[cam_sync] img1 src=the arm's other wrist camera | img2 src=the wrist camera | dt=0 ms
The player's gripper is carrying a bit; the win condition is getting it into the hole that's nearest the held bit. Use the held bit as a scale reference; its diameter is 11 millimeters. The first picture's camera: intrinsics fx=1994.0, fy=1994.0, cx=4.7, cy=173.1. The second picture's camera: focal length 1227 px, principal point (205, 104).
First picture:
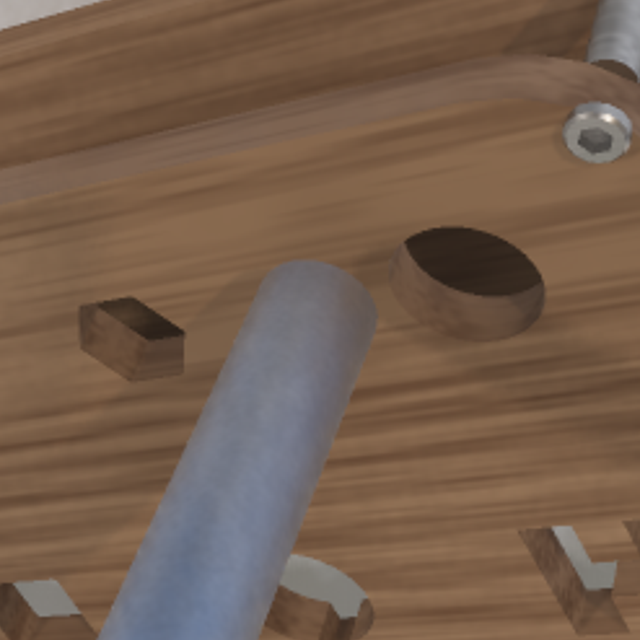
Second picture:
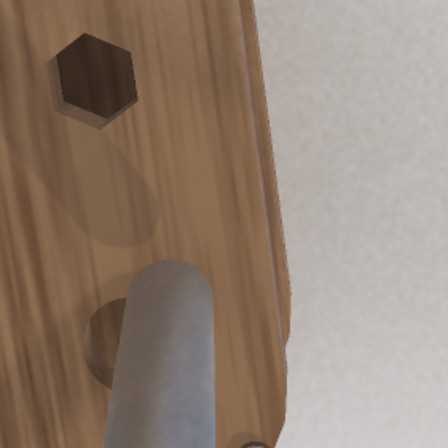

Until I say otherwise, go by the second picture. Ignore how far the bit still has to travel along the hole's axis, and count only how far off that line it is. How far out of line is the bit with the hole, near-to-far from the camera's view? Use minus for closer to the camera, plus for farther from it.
-12 mm
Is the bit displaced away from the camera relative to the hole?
No
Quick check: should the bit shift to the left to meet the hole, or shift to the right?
It should shift to the left.
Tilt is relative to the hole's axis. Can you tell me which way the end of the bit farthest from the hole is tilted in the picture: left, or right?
Right
